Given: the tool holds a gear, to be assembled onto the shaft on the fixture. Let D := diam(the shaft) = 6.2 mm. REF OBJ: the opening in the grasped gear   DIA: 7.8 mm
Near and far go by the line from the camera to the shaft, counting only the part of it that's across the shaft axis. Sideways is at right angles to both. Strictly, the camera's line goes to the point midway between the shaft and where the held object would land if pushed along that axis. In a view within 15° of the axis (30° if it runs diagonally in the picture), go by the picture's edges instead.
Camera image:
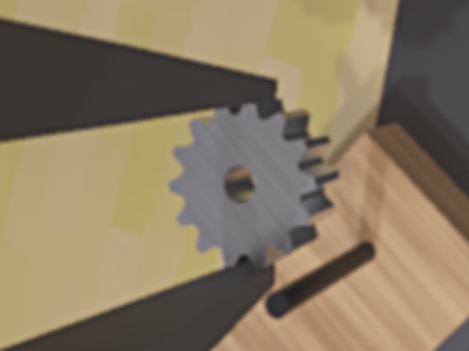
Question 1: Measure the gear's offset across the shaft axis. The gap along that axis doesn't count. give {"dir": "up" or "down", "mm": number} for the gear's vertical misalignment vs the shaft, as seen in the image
{"dir": "up", "mm": 27}
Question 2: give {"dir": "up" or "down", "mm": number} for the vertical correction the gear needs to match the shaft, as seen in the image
{"dir": "down", "mm": 27}
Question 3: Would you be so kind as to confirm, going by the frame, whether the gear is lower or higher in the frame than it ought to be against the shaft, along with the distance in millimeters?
Higher, 27 mm
